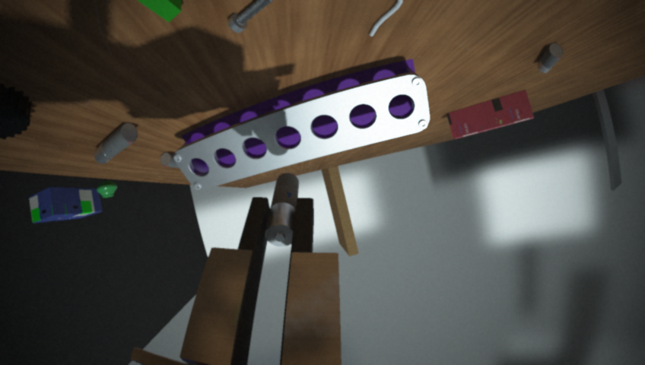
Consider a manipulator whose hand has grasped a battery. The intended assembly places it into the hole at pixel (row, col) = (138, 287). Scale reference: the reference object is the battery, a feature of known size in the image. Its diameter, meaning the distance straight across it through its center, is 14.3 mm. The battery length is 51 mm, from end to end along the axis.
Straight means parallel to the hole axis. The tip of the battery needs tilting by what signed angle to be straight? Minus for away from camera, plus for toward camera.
+10°

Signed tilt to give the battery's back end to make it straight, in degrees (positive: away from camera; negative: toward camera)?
+10°

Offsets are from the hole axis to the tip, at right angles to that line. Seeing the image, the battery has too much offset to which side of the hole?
The right

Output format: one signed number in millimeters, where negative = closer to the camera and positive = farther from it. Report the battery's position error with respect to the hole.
16

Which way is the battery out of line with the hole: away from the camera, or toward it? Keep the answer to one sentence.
It is out of line away from the camera.

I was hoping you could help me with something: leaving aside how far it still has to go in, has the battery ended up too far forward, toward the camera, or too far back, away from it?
back
